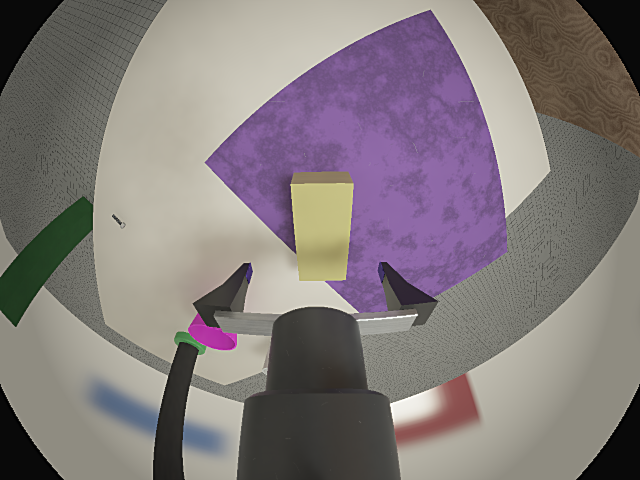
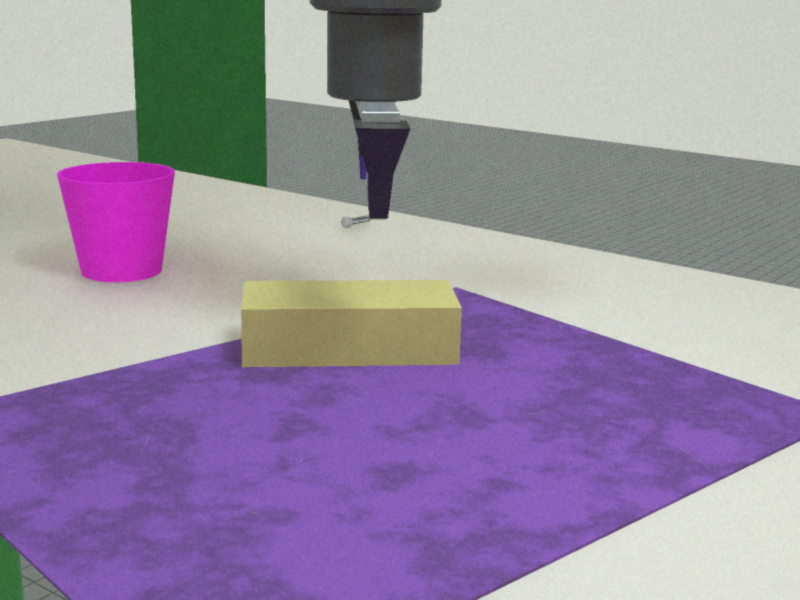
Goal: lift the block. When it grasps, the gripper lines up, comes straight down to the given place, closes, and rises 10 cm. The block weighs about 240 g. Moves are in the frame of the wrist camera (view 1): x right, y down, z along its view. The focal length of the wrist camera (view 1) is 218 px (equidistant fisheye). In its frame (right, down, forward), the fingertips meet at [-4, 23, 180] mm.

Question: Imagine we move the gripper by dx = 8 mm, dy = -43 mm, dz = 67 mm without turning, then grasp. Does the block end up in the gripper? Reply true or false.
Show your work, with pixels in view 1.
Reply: Open fingertips: [276, 222] and [369, 222]
Their height above the table: 14 mm
Way in: clear.
The fingers overlap it by 21 mm from their tips.
Width at the pads: 58 mm
Once gripped, the pads press on it head-on.
Weight: about 240 g
Center of mass: [321, 230], 9 mm horizontally from the middle of where it's gripped
The pads can hold that.
Answer: true

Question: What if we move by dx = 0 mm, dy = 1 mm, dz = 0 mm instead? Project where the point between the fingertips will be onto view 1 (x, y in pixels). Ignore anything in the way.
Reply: [315, 267]

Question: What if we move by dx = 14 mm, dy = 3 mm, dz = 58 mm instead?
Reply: [328, 263]

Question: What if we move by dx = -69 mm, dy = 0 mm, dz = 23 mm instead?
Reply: [245, 263]

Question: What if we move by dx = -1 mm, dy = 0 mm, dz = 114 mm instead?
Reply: [316, 256]

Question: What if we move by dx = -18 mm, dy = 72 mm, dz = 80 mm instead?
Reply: [302, 316]

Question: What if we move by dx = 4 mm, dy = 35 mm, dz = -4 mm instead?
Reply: [319, 308]

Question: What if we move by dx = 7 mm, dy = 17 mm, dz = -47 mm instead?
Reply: [324, 303]

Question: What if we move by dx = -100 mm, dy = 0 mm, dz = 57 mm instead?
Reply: [230, 259]
